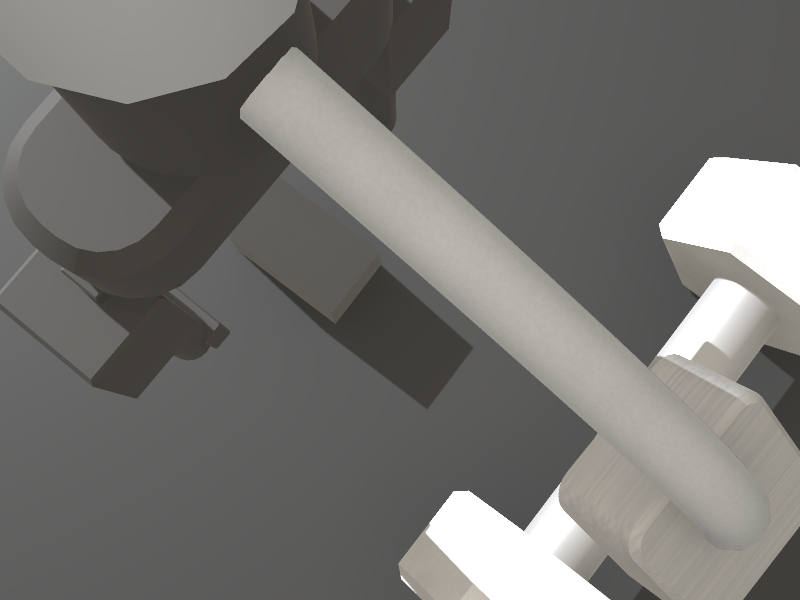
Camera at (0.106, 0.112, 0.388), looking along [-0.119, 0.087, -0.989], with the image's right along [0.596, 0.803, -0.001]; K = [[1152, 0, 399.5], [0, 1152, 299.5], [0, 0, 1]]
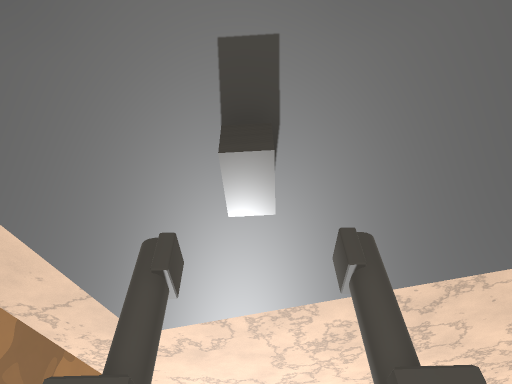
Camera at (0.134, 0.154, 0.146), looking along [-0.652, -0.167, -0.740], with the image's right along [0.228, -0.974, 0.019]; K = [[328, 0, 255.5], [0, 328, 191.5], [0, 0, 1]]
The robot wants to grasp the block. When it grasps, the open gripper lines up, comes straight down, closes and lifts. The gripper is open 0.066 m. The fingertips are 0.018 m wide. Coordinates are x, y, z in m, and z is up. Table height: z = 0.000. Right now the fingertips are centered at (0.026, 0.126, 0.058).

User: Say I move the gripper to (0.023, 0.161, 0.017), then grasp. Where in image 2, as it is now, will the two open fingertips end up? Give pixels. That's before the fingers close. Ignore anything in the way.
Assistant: (122, 178) and (252, 174)

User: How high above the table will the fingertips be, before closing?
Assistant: 0.017 m

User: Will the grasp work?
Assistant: No.

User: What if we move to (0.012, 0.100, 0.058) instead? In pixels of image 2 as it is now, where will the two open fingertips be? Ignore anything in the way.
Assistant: (234, 273) and (375, 269)
